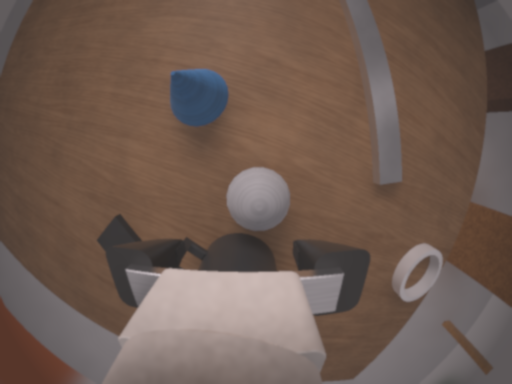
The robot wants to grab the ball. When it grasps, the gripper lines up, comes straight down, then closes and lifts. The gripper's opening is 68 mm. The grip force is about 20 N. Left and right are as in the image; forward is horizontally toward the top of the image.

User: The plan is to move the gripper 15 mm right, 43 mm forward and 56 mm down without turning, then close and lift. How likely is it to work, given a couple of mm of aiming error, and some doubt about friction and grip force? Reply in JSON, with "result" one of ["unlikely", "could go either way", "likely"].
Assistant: {"result": "unlikely"}

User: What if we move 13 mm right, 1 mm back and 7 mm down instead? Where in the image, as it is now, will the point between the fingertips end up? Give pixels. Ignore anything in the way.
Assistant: (259, 244)

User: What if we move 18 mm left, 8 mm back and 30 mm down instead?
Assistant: (218, 238)
